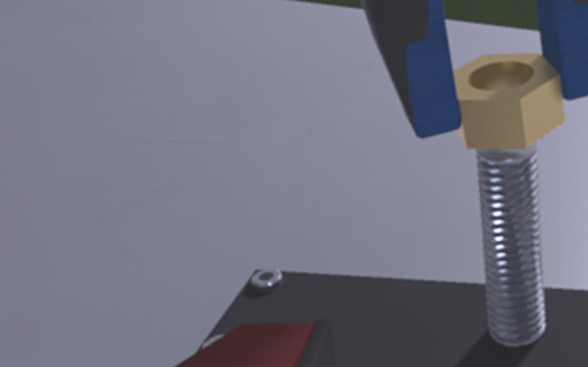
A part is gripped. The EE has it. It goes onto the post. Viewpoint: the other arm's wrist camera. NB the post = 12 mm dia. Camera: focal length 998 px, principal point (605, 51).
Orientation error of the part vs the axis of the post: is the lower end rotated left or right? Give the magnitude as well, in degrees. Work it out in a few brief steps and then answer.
Lower end at (507, 124)
10 mm back along its center line: (501, 76)
If it were straight, that would be at (504, 76)
The difference has a component of 3.7 px left
At about 5.43 px/mm, that's 3.7 / 5.43 = 0.7 mm
Its top leans asin(0.7 / 10) = 4° that way, so its lower end points right
Answer: 4° right
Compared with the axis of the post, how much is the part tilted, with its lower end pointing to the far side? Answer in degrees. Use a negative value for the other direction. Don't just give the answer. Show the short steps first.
If it were straight, the part would be seen about 62° from end-on
It's seen about 62° from end-on
Its top leans 62 - 62 = 0°
Answer: 0
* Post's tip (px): (506, 145)
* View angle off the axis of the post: 61°
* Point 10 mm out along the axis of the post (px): (503, 99)
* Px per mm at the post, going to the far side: 2.5
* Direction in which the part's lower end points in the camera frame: [0.08, 0.91, 0.41]
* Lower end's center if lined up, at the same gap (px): (504, 120)
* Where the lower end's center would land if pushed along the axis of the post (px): (509, 149)
